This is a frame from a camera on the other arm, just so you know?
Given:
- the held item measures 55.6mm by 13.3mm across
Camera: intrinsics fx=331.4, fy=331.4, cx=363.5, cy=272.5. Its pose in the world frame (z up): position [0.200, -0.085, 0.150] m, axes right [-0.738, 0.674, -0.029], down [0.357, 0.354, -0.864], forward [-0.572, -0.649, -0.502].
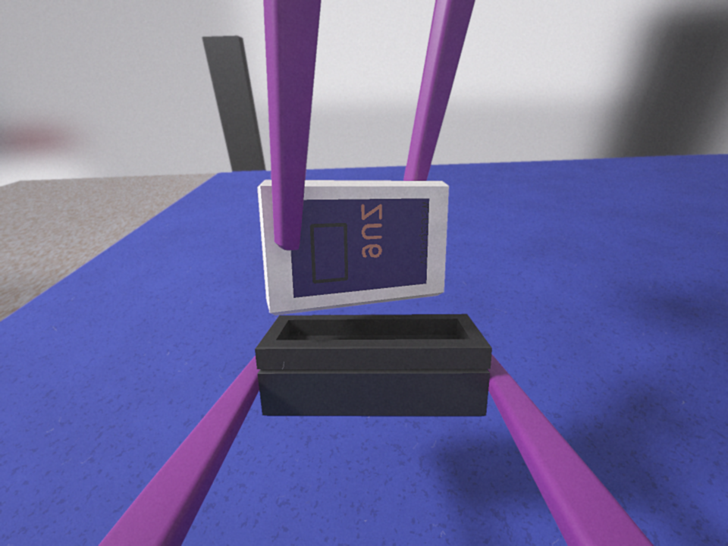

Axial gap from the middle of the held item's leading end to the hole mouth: 8.6 mm
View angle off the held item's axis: 72 deg
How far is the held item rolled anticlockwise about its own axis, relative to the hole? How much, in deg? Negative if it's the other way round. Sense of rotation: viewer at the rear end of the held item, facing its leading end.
21
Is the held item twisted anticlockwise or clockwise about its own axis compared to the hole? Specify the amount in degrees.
Anticlockwise, 21 deg
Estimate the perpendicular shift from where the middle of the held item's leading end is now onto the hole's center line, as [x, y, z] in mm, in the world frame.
[-1.2, 5.4, 0.8]
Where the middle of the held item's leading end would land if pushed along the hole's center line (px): (358, 324)
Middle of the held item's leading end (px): (357, 300)
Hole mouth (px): (372, 328)
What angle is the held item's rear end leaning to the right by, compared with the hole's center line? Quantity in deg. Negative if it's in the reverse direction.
1
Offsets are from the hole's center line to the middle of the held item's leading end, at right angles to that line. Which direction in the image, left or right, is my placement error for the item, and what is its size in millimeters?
Left, 4.4 mm
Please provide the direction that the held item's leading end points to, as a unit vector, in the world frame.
[0.21, 0.21, -0.95]
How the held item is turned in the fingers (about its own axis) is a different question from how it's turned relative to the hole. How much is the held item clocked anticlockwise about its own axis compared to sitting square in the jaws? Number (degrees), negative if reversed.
-25
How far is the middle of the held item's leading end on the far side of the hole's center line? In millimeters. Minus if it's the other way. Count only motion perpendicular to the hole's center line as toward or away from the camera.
3.4
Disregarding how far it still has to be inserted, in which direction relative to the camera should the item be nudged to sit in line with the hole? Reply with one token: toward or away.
toward
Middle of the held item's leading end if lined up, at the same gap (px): (371, 303)
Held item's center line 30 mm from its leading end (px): (356, 205)
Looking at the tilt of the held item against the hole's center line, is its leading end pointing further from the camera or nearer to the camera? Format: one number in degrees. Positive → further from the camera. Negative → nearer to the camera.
-2
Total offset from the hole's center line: 5.6 mm
